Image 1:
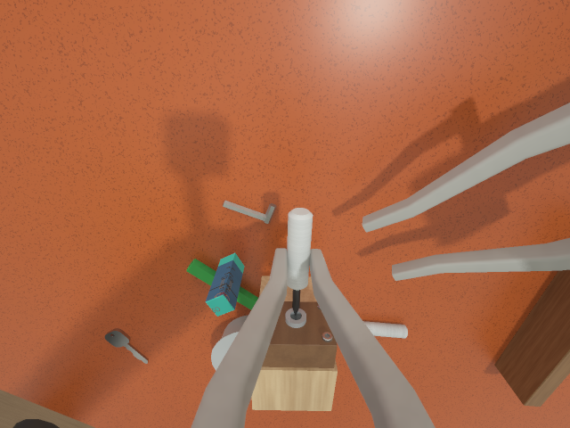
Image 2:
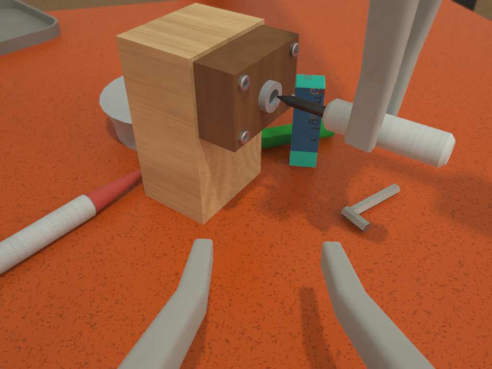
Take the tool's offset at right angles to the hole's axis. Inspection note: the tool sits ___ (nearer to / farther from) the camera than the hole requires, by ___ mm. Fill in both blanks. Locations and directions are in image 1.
Nearer to, 0.9 mm
